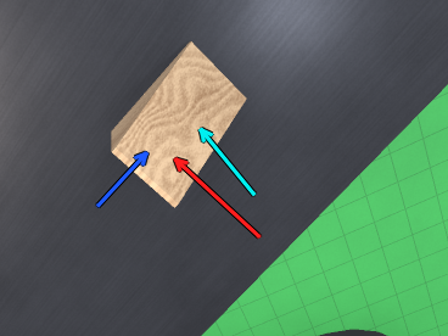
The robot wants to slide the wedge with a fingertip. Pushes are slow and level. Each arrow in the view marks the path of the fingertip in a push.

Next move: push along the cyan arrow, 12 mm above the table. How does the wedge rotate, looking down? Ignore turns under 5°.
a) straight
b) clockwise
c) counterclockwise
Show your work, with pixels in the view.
The push goes from (253, 194) to (201, 130).
In the view, it goes mostly up.
The center of mass is at (169, 132).
The push's line passes right of the center of mass.
Pushing up, right of the center of mass, turns it counterclockwise.
Answer: c
